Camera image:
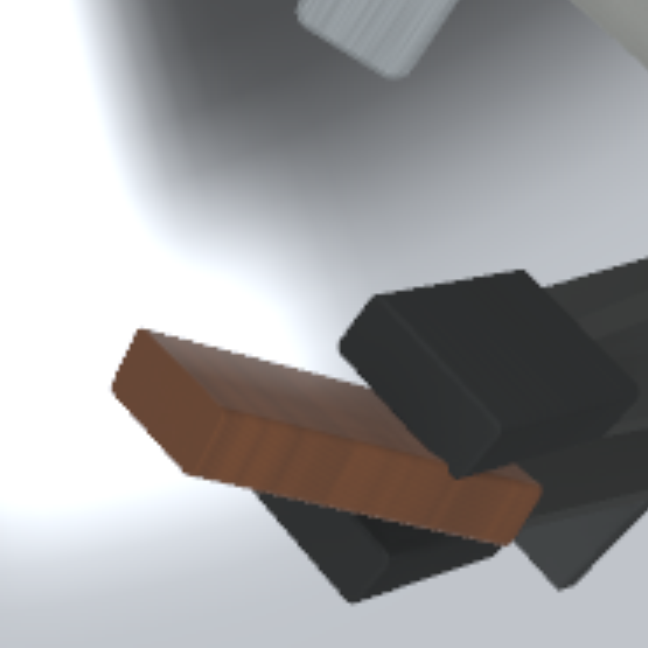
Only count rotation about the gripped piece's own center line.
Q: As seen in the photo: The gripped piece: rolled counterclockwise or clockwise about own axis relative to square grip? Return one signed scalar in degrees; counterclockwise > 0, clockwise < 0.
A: +17
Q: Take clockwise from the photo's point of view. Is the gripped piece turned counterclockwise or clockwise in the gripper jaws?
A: counterclockwise
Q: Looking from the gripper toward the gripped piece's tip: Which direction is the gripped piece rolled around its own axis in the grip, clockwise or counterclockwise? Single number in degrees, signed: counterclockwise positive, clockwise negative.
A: -17
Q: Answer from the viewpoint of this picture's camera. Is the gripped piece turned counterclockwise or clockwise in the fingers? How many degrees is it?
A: counterclockwise, 17°
